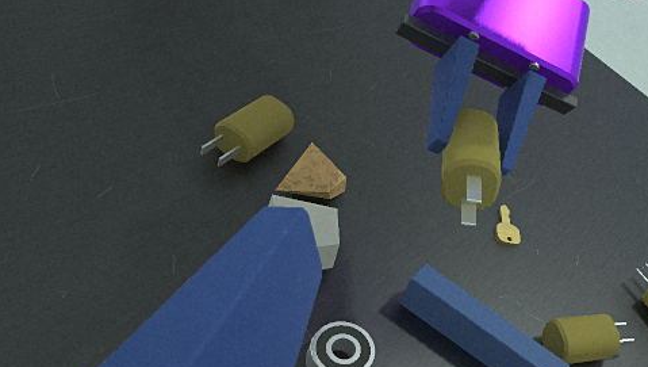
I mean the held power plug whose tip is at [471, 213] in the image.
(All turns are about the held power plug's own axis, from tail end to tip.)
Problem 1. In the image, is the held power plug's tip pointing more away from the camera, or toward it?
Toward
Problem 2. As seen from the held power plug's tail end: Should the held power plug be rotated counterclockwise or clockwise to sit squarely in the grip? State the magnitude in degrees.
Counterclockwise, 18.0°
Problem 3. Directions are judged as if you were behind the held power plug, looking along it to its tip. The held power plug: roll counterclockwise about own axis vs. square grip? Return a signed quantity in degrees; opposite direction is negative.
-18.0
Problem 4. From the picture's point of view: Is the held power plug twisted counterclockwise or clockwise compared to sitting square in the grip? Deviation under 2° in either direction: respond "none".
Counterclockwise
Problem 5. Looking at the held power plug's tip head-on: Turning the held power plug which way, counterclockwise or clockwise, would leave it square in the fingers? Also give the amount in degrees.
Clockwise, 18.0°
